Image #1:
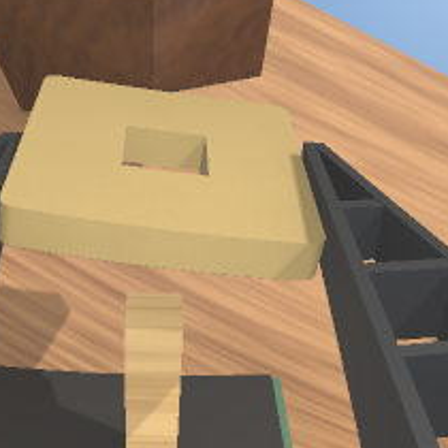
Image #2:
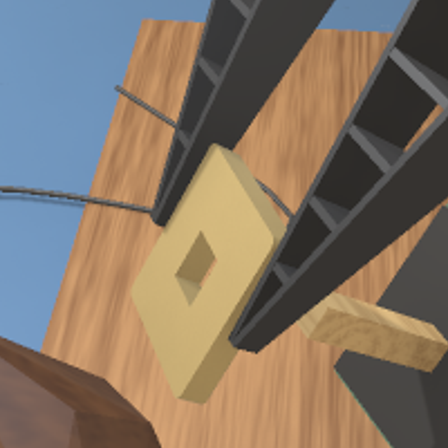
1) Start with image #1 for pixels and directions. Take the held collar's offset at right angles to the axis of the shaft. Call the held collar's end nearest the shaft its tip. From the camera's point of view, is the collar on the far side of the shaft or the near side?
The near side
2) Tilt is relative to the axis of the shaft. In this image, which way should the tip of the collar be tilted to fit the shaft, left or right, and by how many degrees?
Right, 6 degrees
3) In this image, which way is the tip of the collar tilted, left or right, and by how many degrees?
Left, 6 degrees
